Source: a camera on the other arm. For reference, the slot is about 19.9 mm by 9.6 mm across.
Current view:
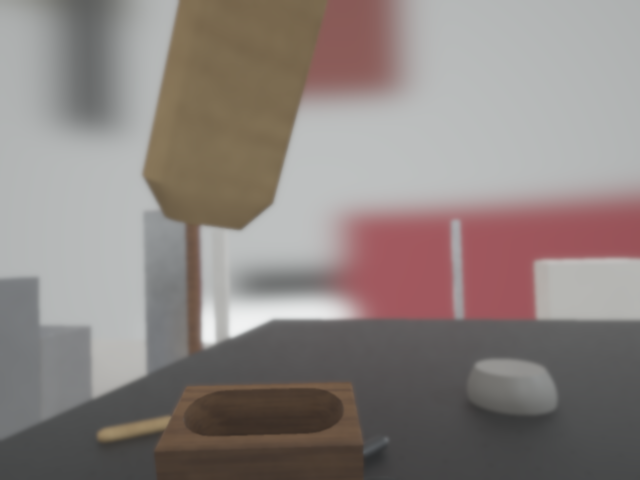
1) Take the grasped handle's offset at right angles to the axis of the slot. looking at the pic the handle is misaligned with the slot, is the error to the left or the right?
to the left
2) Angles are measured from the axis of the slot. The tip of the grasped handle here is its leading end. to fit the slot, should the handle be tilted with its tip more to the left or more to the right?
right
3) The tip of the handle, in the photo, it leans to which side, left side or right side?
left
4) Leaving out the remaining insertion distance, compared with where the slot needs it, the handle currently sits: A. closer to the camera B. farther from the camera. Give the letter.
B
